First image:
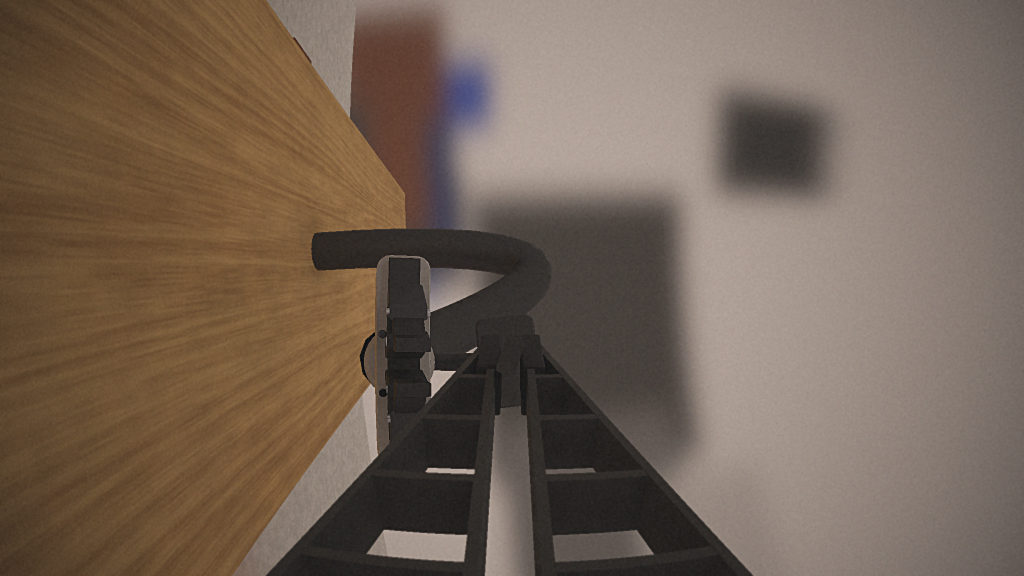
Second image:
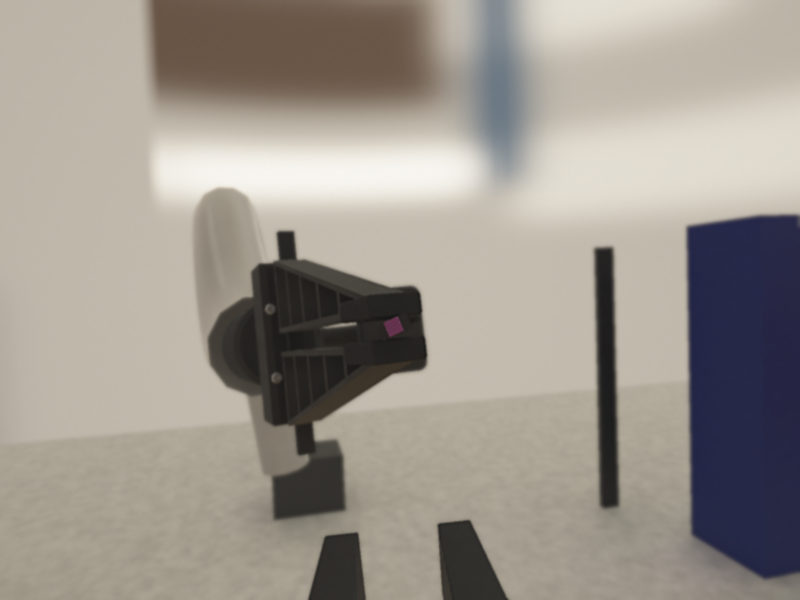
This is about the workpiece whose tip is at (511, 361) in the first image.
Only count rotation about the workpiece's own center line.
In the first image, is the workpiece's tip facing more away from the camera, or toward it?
Away

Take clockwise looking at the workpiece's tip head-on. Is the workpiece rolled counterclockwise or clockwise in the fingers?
Counterclockwise

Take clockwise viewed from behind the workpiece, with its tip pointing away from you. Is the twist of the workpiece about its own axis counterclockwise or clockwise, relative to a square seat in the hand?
Clockwise
